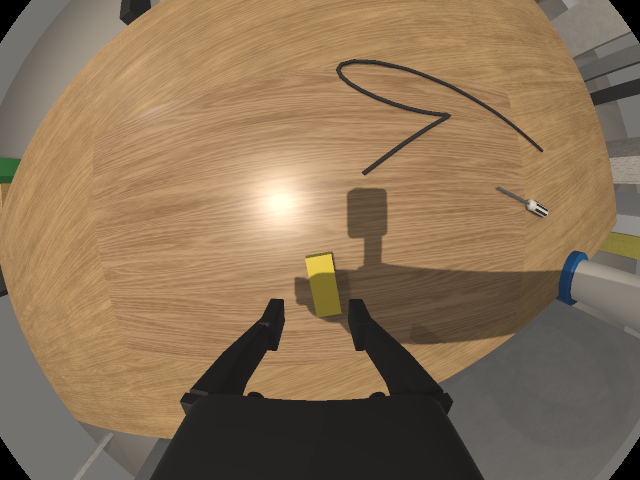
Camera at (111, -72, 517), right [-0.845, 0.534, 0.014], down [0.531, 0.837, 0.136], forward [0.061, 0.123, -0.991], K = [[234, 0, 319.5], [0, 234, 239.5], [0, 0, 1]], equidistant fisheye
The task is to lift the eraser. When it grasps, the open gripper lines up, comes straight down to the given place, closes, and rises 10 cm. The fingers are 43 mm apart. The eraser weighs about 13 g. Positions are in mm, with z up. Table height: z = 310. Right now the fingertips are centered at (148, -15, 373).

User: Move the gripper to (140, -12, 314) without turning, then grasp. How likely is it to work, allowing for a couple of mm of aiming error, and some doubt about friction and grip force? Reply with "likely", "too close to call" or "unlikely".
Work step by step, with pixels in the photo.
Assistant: Open fingertips: (301, 281) and (348, 281)
Their height above the table: 4 mm
Way in: clear.
The fingers overlap it by 8 mm from their tips.
Width at the pads: 25 mm
Once gripped, the pads press on it head-on.
Weight: about 13 g
Center of mass: (323, 284), 3 mm horizontally from the middle of where it's gripped
The pads can hold that.
Answer: likely

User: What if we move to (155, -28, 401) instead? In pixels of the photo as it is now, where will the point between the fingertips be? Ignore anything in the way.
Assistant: (292, 320)

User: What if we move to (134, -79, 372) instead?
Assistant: (279, 218)

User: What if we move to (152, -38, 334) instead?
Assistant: (296, 271)

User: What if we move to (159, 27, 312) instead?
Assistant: (329, 322)

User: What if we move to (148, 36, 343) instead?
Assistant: (347, 339)

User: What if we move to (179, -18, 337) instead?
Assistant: (283, 307)

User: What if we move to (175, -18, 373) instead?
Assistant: (280, 326)

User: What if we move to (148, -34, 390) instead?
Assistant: (298, 298)
